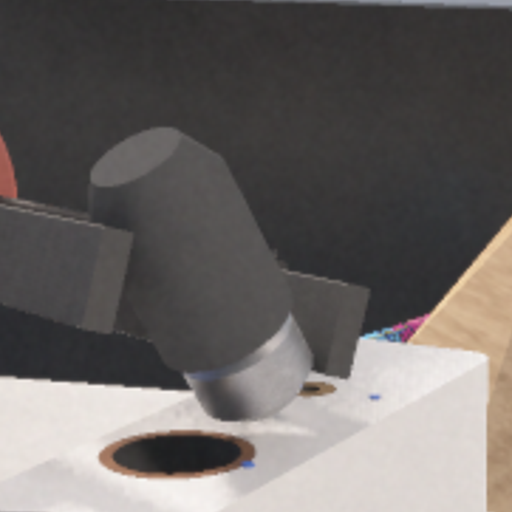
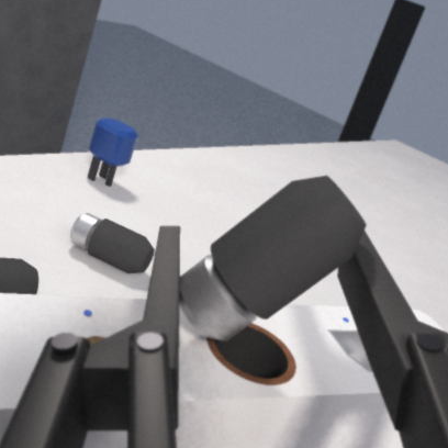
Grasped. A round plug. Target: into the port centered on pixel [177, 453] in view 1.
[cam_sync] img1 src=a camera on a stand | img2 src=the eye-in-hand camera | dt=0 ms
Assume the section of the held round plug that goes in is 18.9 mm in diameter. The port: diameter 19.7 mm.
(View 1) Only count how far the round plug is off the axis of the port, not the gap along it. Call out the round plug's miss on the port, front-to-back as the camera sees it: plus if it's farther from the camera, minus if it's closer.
+10.0 mm
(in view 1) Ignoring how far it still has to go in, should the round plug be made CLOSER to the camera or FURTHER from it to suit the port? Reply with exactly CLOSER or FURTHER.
CLOSER
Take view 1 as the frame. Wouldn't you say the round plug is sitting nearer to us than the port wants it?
No
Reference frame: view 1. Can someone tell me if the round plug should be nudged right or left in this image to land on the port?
It should be nudged left.
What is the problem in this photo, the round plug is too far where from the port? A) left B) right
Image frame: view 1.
B
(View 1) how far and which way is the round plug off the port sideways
13.6 mm right
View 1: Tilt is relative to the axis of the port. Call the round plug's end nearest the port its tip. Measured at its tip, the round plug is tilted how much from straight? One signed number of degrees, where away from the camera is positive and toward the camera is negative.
+19°
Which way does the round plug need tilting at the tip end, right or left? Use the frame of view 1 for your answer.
Left
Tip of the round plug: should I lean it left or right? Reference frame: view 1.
Left.
